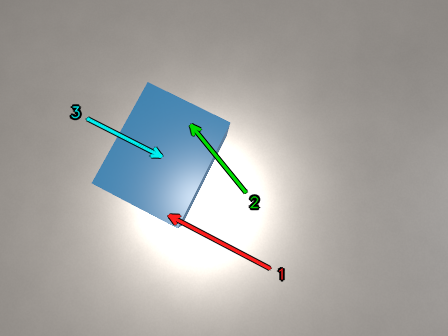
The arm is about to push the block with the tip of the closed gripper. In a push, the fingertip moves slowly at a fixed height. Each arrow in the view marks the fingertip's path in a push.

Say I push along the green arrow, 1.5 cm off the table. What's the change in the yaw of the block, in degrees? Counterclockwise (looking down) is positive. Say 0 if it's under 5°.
40
